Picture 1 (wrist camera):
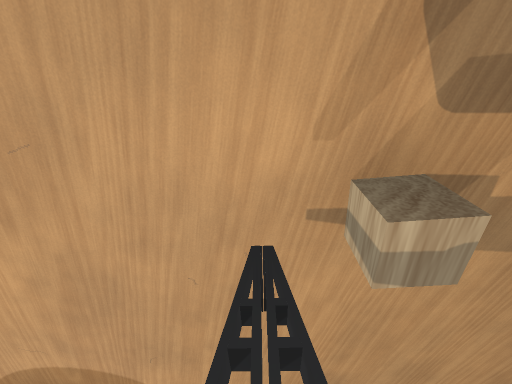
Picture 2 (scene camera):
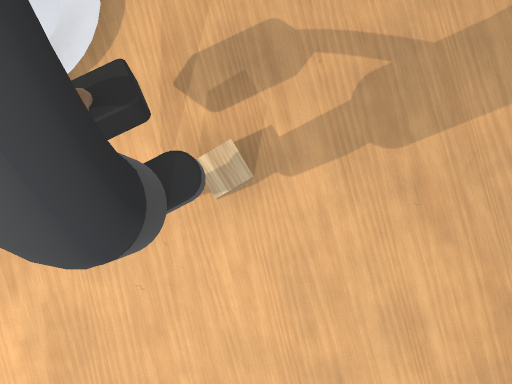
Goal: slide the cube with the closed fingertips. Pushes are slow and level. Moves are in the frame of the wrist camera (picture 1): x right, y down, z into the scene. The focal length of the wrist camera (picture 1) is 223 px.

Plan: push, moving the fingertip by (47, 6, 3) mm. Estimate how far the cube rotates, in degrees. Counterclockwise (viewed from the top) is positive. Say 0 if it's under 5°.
16

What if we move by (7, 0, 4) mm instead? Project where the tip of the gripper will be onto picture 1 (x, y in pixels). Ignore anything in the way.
(281, 249)
